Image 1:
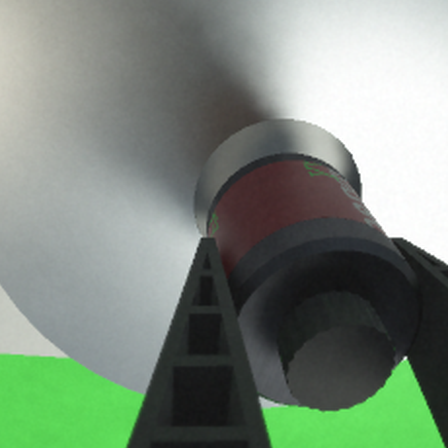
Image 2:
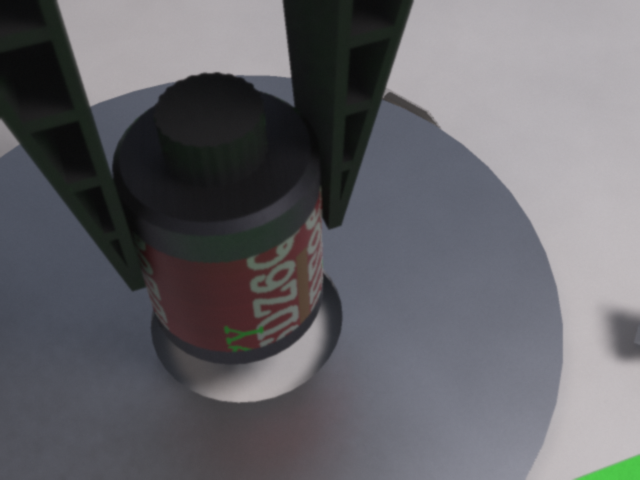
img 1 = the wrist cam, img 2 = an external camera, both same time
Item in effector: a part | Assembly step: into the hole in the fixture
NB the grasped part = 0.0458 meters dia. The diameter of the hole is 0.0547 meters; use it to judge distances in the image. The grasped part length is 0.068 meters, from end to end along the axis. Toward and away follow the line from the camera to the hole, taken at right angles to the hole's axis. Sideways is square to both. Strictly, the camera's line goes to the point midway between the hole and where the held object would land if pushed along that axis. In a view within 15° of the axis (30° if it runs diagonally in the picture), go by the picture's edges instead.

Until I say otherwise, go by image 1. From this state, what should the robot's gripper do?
It's lined up and straight, so guide it straight in.
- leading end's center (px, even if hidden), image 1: (282, 224)
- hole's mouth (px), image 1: (280, 202)
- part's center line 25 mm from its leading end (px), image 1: (300, 265)
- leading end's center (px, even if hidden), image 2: (238, 294)
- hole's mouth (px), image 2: (246, 315)
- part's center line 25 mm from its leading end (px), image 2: (229, 237)
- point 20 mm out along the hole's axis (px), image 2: (240, 274)
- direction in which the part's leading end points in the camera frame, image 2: [0.02, 0.62, 0.78]
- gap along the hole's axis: 13 mm
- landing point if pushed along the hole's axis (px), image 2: (243, 320)
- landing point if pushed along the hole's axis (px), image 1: (275, 206)
